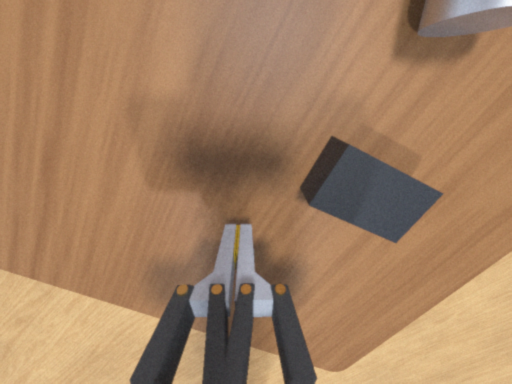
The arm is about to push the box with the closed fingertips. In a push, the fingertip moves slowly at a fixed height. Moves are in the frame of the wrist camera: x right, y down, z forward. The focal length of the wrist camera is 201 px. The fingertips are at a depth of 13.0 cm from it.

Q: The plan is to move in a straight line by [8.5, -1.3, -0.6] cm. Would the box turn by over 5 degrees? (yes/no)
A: yes

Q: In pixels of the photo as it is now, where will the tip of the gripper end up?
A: [375, 213]

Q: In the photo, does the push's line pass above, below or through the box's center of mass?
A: Below it
